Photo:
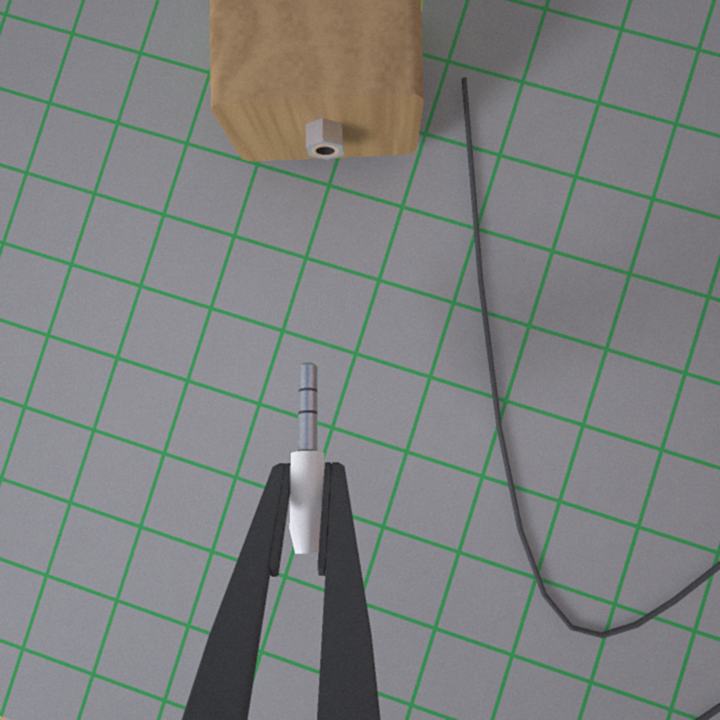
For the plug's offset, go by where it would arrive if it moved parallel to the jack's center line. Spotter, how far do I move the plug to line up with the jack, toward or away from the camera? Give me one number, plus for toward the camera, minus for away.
-1.4 mm
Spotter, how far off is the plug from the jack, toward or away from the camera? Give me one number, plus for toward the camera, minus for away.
+1.4 mm
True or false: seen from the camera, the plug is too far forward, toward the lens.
True
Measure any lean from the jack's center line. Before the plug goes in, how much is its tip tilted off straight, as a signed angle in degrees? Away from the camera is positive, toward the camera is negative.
+16°
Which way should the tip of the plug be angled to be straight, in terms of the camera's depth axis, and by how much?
Toward the camera, 16°
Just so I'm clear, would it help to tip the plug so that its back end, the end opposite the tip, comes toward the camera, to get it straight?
No
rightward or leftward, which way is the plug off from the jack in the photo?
leftward
